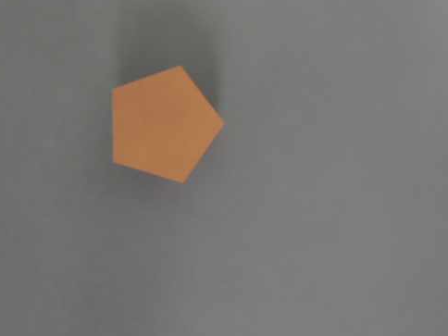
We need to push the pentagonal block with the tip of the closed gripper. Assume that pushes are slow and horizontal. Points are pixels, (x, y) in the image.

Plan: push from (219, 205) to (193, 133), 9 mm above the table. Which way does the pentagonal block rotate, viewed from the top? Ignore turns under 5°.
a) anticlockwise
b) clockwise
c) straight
a
